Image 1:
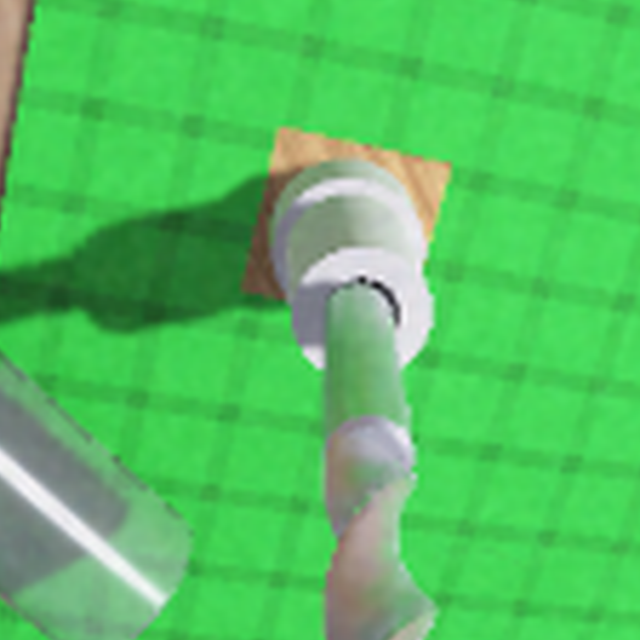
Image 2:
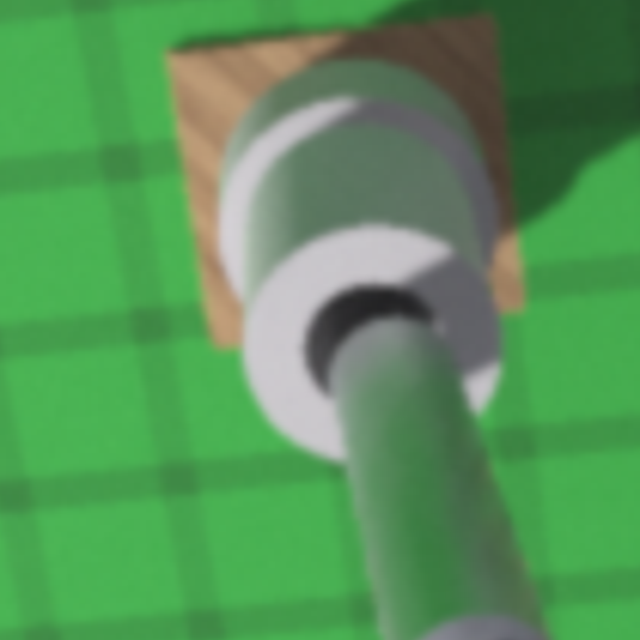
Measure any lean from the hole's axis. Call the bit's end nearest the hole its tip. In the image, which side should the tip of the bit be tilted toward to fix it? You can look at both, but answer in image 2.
Right
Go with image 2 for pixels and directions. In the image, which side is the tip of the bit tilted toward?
Left
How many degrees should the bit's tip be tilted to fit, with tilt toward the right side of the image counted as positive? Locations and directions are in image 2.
3°
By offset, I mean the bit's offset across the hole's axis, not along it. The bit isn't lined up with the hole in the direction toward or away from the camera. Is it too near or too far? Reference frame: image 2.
Too far
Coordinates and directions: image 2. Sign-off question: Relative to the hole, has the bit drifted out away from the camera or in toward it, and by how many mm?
Out away from the camera, 1 mm
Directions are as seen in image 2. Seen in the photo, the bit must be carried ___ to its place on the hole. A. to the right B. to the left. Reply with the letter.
B
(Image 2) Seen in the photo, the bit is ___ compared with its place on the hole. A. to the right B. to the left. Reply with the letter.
A
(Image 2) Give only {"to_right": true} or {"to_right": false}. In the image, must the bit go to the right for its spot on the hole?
{"to_right": false}
